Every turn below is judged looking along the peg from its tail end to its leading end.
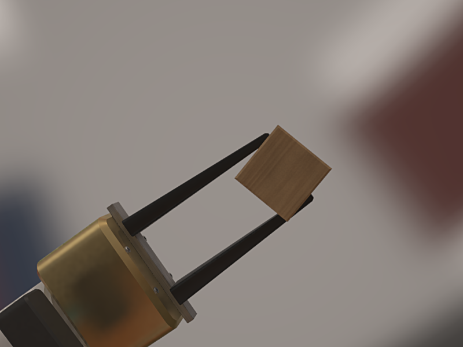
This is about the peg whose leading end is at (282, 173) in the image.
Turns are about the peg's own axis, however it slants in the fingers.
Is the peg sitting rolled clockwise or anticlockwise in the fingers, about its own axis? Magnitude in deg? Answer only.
Clockwise, 16 deg
